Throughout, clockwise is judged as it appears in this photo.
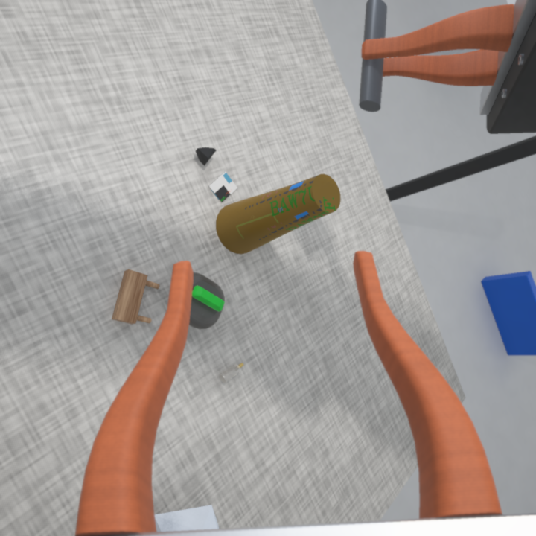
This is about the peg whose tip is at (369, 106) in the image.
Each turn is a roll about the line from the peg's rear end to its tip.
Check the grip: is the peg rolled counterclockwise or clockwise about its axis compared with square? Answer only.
Counterclockwise
